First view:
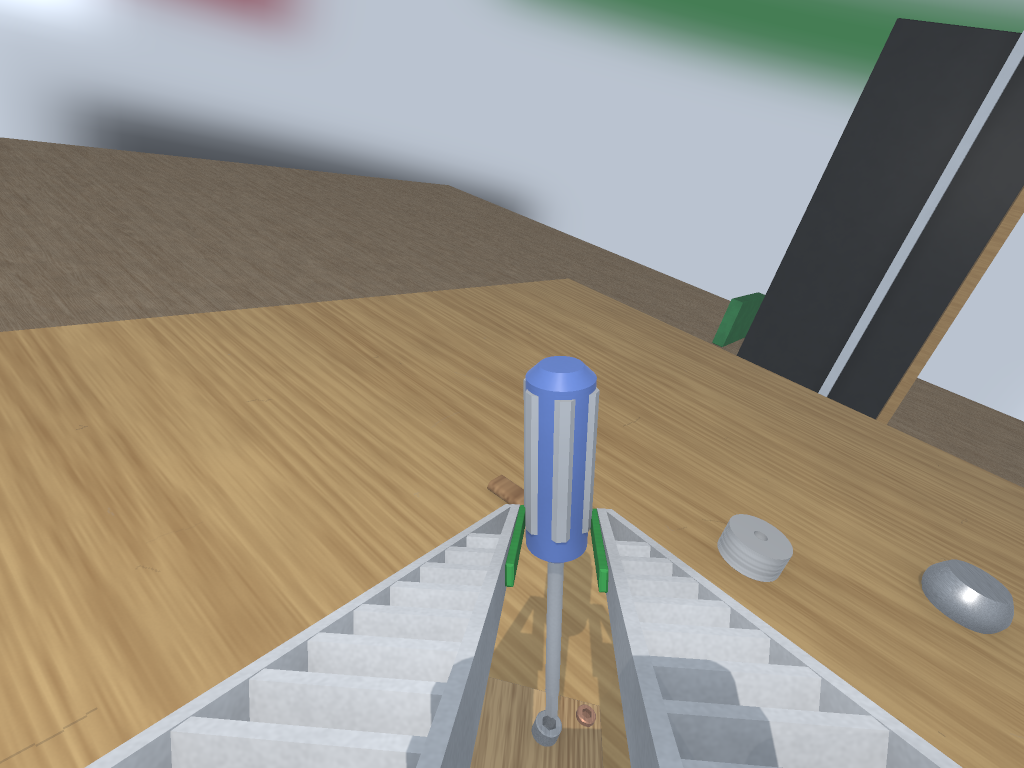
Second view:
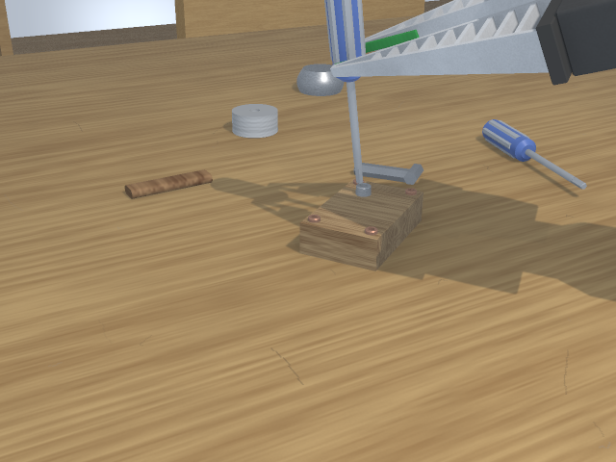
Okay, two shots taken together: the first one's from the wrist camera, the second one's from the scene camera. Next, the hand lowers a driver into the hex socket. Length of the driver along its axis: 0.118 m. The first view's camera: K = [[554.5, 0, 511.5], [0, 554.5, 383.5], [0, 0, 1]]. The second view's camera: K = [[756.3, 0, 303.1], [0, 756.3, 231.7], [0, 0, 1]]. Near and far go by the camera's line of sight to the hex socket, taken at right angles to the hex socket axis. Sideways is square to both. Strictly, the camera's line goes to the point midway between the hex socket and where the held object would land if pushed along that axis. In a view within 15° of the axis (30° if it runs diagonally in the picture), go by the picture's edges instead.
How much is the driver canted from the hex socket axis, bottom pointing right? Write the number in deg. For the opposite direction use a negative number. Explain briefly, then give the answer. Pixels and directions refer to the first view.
Bottom at (551, 712)
50 mm back along its center line: (555, 591)
If it were straight, that would be at (603, 600)
The difference has a component of 46.7 px left
At about 3.79 px/mm, that's 46.7 / 3.79 = 12.3 mm
Its top leans asin(12.3 / 50) = 14° that way, so its bottom points right
=> 14

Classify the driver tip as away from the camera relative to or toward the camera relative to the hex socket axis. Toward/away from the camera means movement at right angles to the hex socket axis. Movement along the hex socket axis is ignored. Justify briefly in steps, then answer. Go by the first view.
The first view: bottom at (551, 712), hex socket at (549, 722)
The second view: bottom at (359, 181), hex socket at (363, 185)
Let g be the gap along the axis, d the offset away from the first view's camera, and s the offset to the right in the first view
s ≈ -0.7 mm
In the first view it looks 2.9 mm out along the axis: 0.6 g + 0.8 d = 2.9
In the second view it looks 1.8 mm out along the axis: 0.93 g + 0.26 d + 0.27 s = 1.8
Solving: g = 1.4 mm, d = 2.6 mm
=> away
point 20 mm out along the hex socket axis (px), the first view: (568, 681)
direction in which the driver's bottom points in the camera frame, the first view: [0.01, 0.91, 0.42]
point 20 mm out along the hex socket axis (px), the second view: (364, 151)
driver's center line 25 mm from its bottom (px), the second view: (356, 144)
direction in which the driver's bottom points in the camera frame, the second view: [0.12, 0.77, 0.63]
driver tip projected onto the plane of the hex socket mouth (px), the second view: (359, 184)
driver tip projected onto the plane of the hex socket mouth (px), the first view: (550, 714)
